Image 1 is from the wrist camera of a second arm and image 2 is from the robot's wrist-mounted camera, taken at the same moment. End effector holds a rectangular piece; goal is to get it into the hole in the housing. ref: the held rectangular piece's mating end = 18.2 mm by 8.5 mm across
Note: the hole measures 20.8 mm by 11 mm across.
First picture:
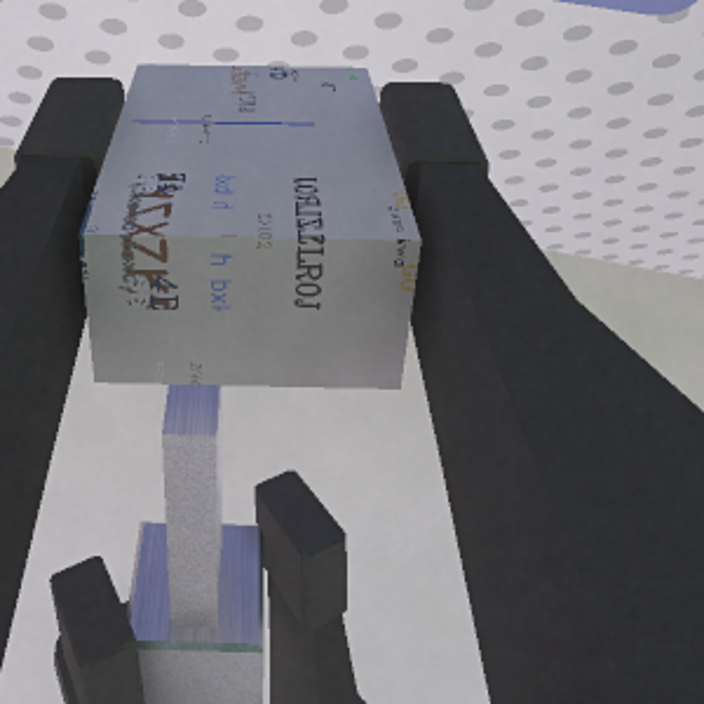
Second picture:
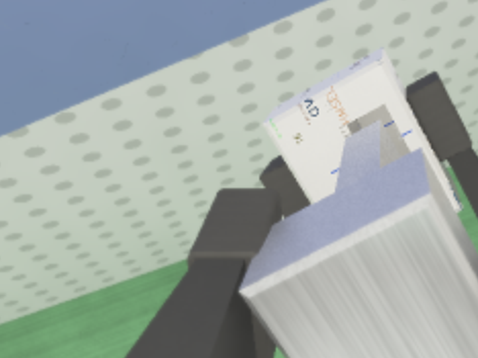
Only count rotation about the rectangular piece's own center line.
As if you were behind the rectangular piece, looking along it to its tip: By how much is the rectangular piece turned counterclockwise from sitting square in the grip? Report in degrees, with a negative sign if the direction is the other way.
+29
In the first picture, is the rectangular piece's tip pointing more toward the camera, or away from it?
Toward
